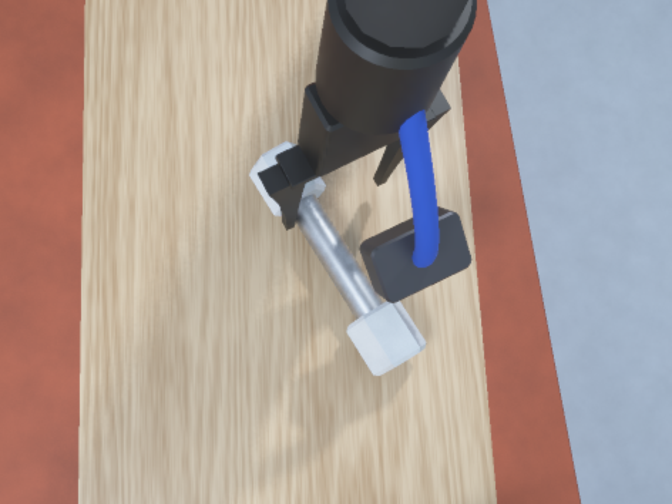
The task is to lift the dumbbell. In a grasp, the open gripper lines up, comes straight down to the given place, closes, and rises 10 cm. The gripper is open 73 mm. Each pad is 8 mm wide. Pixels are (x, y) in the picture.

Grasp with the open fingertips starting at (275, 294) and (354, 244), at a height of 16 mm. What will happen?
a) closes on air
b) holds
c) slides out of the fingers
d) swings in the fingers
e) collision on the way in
b
